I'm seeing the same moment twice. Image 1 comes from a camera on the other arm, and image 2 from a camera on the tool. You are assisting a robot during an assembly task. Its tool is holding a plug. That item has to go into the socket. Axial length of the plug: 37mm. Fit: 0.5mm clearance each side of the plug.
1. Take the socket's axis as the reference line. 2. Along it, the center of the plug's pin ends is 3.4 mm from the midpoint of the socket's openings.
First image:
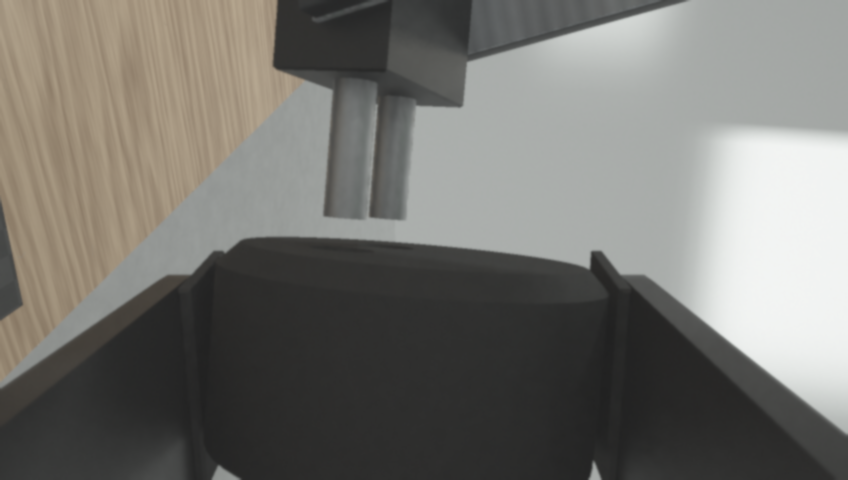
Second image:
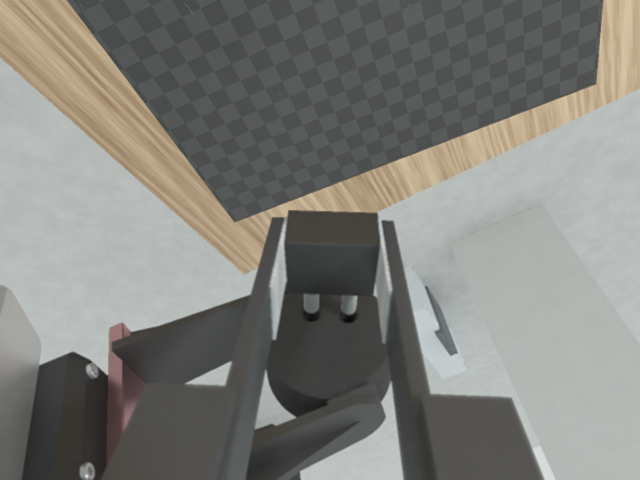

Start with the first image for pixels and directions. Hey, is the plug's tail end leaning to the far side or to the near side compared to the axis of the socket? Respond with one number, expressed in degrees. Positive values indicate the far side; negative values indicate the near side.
0
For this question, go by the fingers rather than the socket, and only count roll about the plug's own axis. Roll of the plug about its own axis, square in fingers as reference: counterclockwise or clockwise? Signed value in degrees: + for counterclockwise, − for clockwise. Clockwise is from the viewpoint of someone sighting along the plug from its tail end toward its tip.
0
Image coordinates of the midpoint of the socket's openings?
(365, 247)
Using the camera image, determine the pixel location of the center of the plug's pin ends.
(367, 218)
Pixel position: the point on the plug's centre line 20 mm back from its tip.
(381, 46)
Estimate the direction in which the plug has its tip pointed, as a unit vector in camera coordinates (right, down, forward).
[-0.08, 1.00, 0.05]
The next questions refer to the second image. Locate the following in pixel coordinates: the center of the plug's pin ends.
(329, 307)
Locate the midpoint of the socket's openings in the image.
(329, 313)
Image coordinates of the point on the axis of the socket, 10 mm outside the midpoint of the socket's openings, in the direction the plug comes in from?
(330, 295)
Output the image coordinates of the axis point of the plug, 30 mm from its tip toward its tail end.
(331, 243)
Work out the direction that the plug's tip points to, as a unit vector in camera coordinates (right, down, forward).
[0.00, 0.70, 0.72]
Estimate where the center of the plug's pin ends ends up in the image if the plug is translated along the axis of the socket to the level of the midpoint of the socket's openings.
(329, 313)
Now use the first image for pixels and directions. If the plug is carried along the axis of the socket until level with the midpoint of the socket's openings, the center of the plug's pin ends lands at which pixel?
(365, 247)
